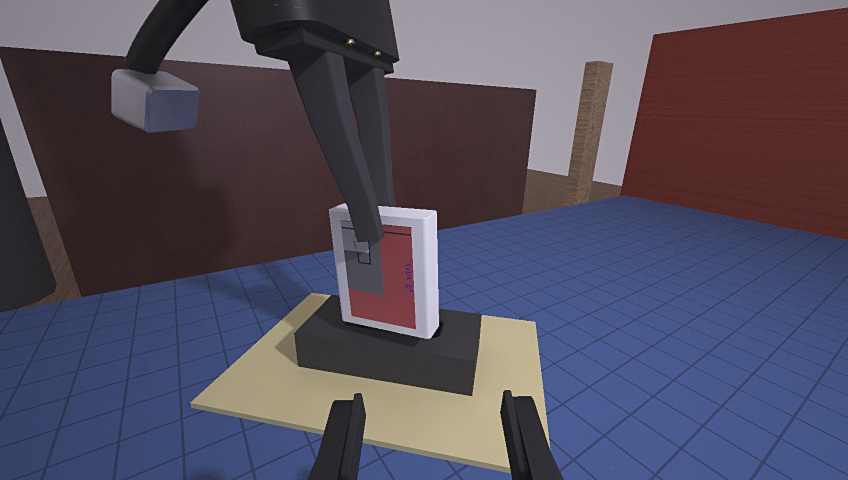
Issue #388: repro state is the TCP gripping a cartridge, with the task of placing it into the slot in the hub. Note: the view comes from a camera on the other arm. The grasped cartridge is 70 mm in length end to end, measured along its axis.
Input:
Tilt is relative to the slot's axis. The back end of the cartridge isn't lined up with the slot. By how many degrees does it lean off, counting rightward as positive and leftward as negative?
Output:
-3°
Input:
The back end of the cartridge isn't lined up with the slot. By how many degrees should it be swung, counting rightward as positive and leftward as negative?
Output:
+3°
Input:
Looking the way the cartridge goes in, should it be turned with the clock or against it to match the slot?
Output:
Against it
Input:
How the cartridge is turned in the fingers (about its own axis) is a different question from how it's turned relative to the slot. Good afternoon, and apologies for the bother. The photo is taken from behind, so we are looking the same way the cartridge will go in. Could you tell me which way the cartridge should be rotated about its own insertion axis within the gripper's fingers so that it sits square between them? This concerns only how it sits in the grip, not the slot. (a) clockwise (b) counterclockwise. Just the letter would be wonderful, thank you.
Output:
b
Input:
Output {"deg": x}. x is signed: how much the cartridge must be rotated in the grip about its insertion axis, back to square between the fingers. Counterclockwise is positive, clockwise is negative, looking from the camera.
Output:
{"deg": 10}
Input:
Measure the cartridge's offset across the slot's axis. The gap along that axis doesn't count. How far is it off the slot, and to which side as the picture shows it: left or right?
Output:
2.6 mm to the left
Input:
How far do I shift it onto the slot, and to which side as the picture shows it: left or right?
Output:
2.6 mm to the right
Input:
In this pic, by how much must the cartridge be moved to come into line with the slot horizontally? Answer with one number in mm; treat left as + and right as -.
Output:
-2.6 mm
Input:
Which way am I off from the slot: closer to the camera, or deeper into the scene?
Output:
Closer to the camera.
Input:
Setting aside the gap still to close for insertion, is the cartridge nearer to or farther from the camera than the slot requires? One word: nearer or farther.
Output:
nearer
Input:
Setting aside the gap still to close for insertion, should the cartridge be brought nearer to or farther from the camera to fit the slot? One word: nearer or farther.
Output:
farther
